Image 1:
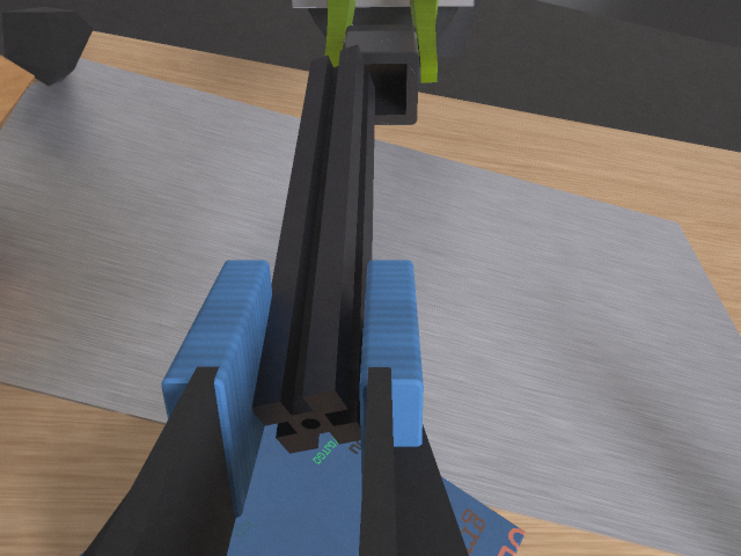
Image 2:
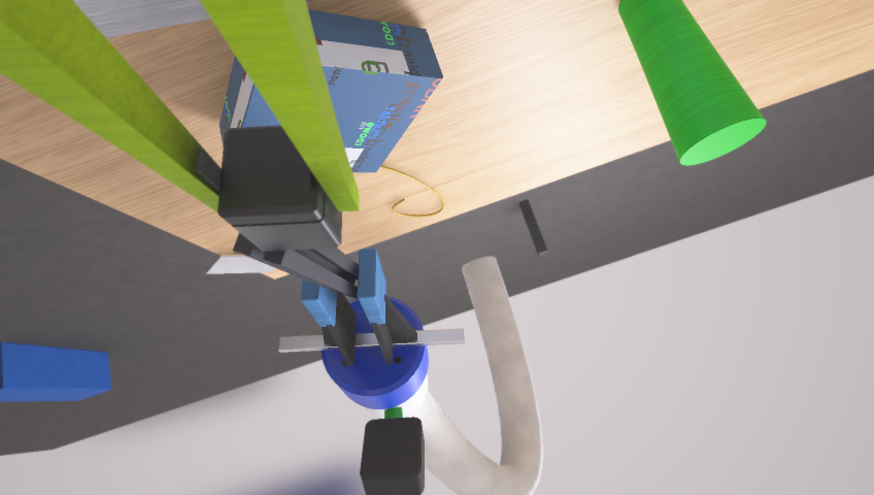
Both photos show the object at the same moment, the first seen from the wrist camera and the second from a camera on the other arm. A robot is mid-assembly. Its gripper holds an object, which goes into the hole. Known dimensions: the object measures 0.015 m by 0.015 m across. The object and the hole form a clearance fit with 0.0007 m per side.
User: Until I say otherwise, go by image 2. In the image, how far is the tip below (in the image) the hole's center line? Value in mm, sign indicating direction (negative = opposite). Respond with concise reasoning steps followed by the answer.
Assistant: Tip at (265,233), hole at (302,211)
Gap along the axis ≈ 1.9 mm
Pushed straight in, it lands at (263,231)
Its miss has a component of 19.7 px down in the image
Scale that way ≈ 3.27 px/mm
Offset = 19.7 / 3.27 = 6.0 mm
=> 6.0

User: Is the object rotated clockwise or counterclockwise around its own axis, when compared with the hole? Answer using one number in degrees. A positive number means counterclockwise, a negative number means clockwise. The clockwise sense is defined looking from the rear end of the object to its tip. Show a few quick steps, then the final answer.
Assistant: Across its tip, its midline runs from (256,257) to (274,209)
Matched to the hole, that would run from (265,258) to (265,208)
So it's rolled about 20° counterclockwise
=> 20

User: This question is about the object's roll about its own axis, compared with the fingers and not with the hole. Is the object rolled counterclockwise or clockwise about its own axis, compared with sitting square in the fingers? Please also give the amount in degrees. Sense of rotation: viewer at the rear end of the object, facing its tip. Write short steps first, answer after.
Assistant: Across its tip, its midline runs from (256,257) to (274,209)
Square in the fingers, that would run from (265,258) to (265,208)
So it's rolled about 20° counterclockwise
=> 20 degrees counterclockwise

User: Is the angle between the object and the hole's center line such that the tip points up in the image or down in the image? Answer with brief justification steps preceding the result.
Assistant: Tip at (265,233)
50 mm back along its center line: (311,259)
If it were straight, that would be at (310,275)
The difference has a component of 15.5 px up in the image
At about 2.53 px/mm, that's 15.5 / 2.53 = 6.1 mm
Its rear end leans asin(6.1 / 50) = 7° that way, so its tip points down in the image
=> Down
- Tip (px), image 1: (343,74)
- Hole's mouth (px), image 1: (380,90)
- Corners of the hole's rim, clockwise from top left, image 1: (353,64), (407,63), (406,114), (354,115)
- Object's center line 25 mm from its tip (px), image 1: (339,117)
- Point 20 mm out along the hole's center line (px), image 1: (379,116)
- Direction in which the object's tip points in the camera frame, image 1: [0.01, -0.70, 0.71]
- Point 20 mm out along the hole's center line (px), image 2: (319,233)
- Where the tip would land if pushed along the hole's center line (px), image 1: (344,72)

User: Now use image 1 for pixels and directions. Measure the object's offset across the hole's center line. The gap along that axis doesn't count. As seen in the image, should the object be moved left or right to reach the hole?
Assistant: Right

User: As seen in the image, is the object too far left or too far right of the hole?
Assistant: Too far left

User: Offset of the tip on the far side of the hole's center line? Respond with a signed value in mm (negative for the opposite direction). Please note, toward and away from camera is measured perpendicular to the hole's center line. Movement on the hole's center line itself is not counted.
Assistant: -4.3

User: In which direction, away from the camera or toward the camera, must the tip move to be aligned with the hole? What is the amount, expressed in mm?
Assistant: 4.3 mm away
